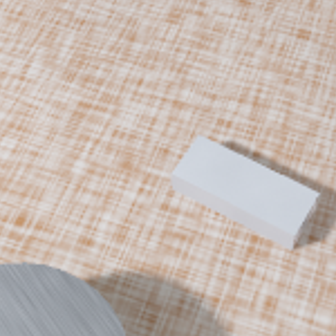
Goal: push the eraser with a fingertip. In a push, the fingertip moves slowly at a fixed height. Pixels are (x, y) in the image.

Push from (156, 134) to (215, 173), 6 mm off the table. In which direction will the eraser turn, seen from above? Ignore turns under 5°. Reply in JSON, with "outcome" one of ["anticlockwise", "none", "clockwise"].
{"outcome": "none"}
